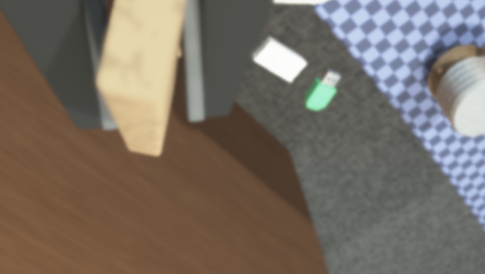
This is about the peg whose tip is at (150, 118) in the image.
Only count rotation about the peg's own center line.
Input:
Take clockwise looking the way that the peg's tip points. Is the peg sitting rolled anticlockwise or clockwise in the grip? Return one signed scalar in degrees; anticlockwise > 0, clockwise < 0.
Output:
-16.9
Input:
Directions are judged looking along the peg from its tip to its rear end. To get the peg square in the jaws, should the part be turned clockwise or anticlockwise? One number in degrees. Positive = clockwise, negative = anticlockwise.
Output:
16.9
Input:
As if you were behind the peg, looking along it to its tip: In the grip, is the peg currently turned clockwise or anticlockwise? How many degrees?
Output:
clockwise, 16.9°
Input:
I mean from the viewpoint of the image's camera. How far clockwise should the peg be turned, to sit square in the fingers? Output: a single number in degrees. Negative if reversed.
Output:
-16.9
